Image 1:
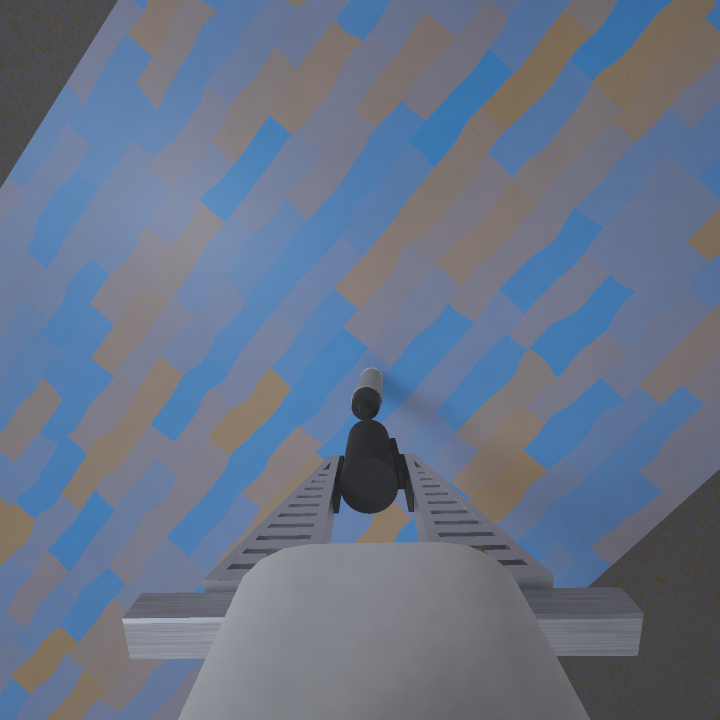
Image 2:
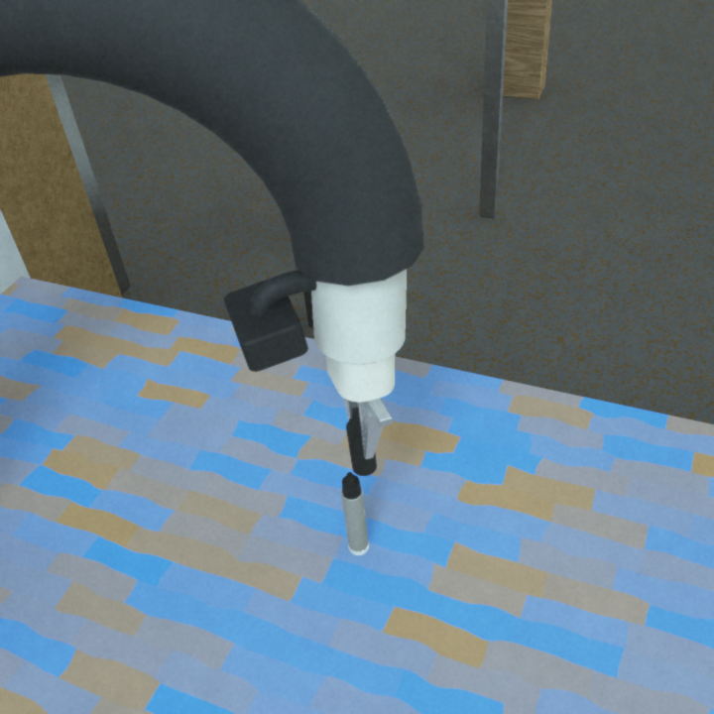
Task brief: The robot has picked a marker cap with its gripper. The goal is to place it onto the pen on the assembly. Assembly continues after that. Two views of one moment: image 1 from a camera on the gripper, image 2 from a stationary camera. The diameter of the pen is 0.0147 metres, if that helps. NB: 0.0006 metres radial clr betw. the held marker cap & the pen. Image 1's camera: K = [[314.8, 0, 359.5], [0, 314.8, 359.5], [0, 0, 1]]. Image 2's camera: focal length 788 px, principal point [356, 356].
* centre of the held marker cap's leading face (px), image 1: [368, 439]
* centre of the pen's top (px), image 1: [364, 411]
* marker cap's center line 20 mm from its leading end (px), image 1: [368, 456]
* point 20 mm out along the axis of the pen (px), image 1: [361, 425]
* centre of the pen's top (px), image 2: [349, 474]
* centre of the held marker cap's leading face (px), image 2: [364, 467]
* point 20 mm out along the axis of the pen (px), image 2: [347, 456]
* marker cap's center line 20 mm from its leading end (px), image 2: [362, 448]
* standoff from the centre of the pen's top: 0.6 mm
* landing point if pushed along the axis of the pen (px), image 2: [364, 467]
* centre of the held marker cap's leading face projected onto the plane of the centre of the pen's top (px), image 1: [368, 438]

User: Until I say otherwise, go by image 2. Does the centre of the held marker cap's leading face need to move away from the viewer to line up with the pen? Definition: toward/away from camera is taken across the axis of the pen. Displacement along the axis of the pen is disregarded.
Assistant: no

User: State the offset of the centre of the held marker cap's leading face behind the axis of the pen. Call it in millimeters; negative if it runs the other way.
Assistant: 4.8

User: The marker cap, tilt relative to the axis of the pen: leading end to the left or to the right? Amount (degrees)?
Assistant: 1° right

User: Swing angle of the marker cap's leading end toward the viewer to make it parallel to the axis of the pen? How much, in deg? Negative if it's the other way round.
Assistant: -2

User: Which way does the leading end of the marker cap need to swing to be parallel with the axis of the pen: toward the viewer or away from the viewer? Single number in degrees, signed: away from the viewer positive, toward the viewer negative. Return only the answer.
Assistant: 2
